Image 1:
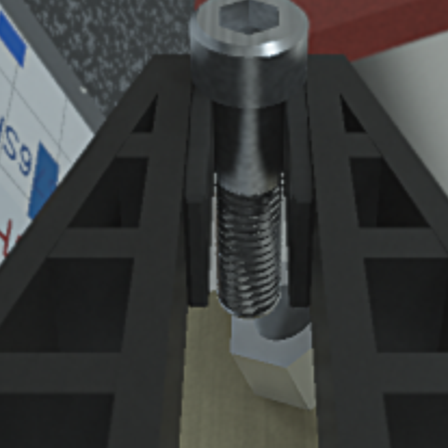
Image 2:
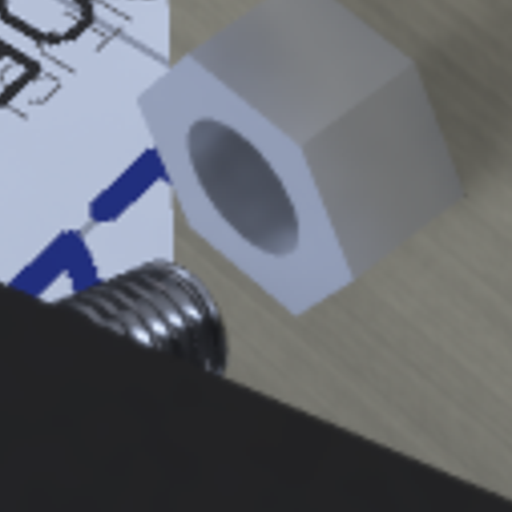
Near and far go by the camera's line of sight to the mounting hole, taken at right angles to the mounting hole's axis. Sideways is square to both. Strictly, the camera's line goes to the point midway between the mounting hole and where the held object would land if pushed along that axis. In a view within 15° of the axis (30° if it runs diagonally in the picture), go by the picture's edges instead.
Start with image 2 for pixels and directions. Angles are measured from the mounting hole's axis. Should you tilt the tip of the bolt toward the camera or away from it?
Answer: toward
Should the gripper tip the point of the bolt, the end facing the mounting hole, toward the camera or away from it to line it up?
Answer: Toward the camera
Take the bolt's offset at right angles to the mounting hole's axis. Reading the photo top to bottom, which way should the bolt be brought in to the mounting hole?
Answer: Toward the top
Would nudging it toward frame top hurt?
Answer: No
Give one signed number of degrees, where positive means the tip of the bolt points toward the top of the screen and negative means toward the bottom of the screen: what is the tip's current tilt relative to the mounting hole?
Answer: -10.4
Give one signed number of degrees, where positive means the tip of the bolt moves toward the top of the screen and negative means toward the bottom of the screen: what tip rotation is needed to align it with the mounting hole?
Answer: 10.4
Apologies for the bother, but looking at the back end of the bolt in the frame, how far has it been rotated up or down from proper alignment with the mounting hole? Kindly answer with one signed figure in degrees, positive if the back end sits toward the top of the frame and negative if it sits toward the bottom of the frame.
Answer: +10.4°
